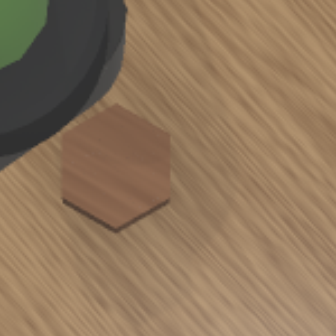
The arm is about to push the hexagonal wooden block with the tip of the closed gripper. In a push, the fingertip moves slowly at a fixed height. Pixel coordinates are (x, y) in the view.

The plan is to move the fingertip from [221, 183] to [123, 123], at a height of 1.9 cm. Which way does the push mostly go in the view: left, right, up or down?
left

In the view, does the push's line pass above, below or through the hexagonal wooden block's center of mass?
Above it

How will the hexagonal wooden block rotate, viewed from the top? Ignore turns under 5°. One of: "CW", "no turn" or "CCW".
CCW
